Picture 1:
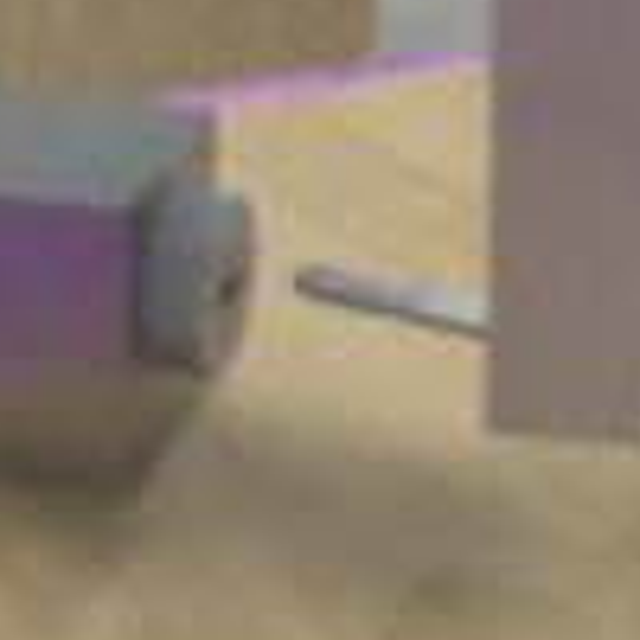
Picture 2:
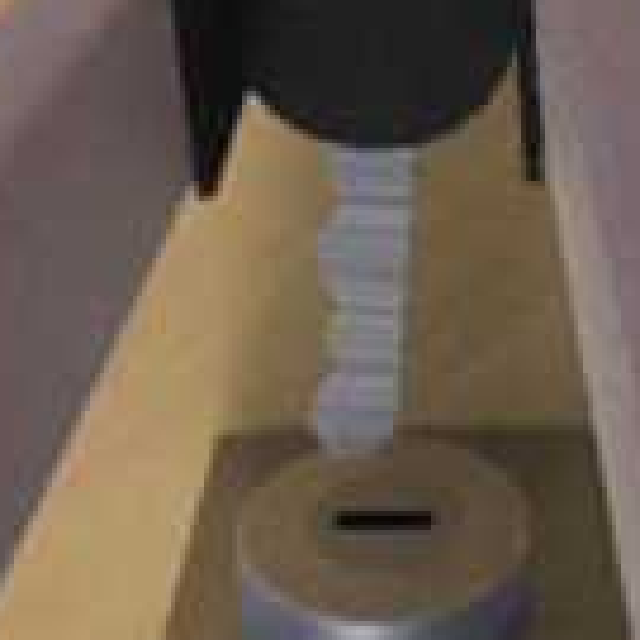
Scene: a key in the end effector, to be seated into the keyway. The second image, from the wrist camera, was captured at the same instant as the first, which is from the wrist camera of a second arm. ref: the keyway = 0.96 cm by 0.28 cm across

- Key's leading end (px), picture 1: [293, 274]
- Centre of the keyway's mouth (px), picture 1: [231, 286]
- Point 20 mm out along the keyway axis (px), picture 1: [357, 302]
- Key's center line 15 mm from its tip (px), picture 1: [386, 296]
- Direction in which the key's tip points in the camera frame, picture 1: [-0.90, -0.30, 0.32]
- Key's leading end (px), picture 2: [347, 450]
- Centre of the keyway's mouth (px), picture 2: [383, 520]
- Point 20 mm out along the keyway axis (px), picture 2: [376, 337]
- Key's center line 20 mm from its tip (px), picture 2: [359, 254]
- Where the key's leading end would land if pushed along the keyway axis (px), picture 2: [351, 532]
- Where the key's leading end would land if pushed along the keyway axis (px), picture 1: [237, 267]

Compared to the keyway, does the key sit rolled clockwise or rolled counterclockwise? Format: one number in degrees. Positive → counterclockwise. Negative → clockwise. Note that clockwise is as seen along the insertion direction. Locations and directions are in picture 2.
0.0

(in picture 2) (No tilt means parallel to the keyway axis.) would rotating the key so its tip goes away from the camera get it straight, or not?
yes

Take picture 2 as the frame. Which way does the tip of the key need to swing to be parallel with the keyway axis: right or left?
Right

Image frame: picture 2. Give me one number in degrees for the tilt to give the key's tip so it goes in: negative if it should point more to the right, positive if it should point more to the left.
-5.5°
